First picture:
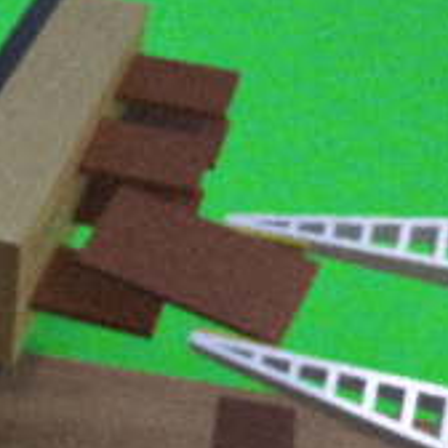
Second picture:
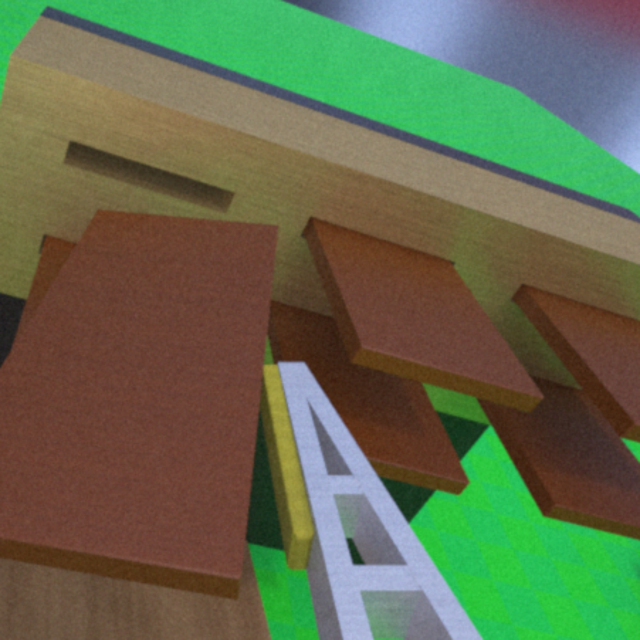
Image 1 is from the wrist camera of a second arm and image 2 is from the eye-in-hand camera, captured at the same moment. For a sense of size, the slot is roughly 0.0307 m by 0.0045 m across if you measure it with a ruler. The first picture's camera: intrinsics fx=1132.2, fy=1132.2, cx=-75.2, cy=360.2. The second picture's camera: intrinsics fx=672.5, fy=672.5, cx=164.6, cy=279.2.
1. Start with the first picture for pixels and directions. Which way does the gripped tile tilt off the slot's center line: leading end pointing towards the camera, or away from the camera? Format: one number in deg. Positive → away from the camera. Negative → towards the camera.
6

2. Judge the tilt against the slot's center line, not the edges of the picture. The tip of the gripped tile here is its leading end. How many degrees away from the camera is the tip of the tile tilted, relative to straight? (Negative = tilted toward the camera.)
6°

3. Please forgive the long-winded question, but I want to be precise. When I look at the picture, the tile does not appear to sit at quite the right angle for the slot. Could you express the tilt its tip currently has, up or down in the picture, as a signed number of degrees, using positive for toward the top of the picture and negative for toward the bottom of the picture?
+9°

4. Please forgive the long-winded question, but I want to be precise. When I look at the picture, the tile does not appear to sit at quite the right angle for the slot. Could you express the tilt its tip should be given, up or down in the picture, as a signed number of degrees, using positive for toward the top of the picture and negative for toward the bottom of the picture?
-9°

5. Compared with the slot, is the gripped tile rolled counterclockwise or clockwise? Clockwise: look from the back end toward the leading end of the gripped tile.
counterclockwise

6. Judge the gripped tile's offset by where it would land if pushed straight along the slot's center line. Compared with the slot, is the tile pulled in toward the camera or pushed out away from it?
Pushed out

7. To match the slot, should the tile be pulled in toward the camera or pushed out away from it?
Pulled in
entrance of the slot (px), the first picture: (47, 225)
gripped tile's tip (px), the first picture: (97, 223)
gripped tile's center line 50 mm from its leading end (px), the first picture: (257, 289)
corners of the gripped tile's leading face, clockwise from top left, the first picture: (120, 184), (120, 190), (74, 264), (74, 258)
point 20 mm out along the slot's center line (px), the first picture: (114, 240)
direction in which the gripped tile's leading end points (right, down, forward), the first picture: [-0.85, -0.41, 0.34]
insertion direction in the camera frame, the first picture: [-0.93, -0.25, 0.27]
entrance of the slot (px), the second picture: (150, 178)
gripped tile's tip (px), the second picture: (186, 225)
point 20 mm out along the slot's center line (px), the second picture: (147, 231)
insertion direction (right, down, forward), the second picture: [0.00, -0.54, 0.84]
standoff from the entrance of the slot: 13 mm
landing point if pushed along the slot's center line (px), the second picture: (184, 190)
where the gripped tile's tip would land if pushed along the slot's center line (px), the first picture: (54, 214)
